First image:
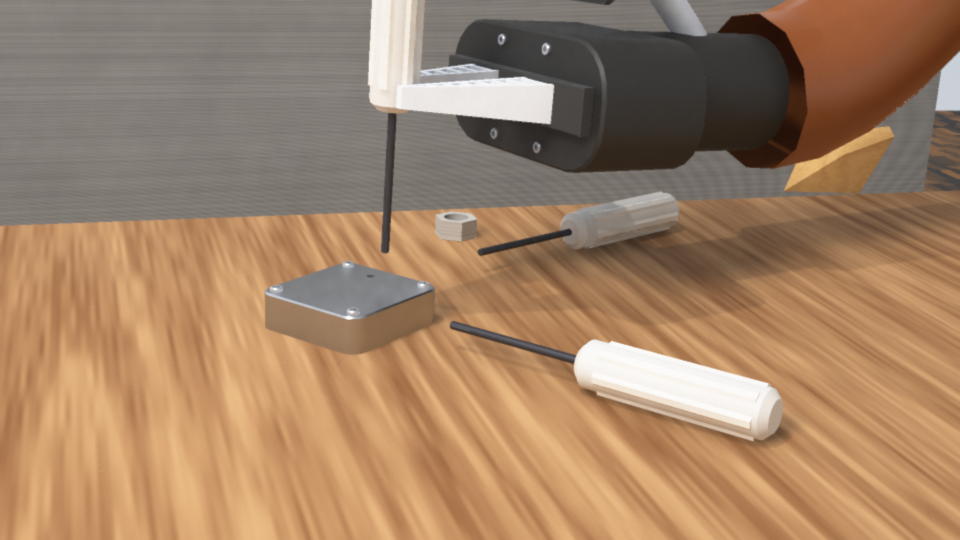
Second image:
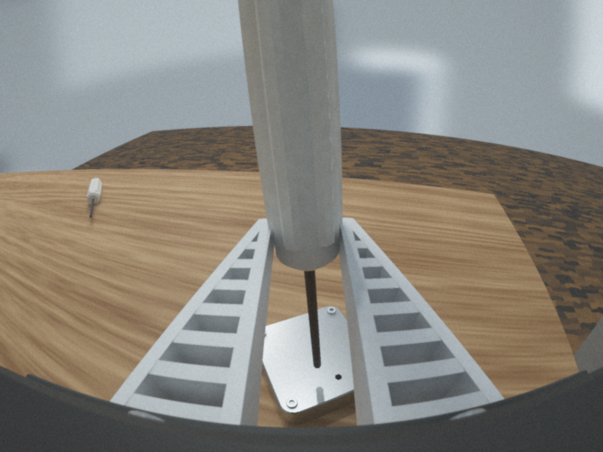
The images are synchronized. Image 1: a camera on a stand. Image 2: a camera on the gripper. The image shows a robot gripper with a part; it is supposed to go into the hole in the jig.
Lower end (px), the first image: (384, 252)
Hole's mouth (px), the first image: (370, 276)
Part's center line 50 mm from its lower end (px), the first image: (391, 137)
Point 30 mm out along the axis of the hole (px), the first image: (371, 209)
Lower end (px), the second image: (317, 365)
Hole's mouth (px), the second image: (338, 377)
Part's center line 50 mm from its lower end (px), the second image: (310, 285)
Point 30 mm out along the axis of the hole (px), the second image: (342, 340)
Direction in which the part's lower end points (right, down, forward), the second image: [0.08, 0.85, 0.53]
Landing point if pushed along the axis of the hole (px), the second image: (317, 380)
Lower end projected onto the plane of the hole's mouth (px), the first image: (384, 282)

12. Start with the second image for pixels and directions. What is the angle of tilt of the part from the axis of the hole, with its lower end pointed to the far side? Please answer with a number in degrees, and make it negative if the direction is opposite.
1

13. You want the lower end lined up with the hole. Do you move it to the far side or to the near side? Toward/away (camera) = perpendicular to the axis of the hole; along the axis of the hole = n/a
Far side

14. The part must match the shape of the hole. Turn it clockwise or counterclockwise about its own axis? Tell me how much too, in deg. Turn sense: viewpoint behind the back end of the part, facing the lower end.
Hard to tell from this view: somewhere between 2 deg counterclockwise and 34 deg counterclockwise. A closer look or another angle would help.

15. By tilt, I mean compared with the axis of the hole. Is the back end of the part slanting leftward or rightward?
It slants leftward.

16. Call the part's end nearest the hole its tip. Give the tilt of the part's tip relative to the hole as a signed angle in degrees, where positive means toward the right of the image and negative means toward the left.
+2°

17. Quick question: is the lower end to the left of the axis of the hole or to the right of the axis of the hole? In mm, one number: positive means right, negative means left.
-9.9

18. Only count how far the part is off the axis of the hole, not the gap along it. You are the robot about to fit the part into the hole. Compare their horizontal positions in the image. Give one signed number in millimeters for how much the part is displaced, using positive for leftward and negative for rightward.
+9.9 mm

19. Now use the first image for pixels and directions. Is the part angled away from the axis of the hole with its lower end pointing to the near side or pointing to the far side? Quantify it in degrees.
Far side, 2 deg

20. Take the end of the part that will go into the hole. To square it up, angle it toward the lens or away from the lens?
Toward the lens
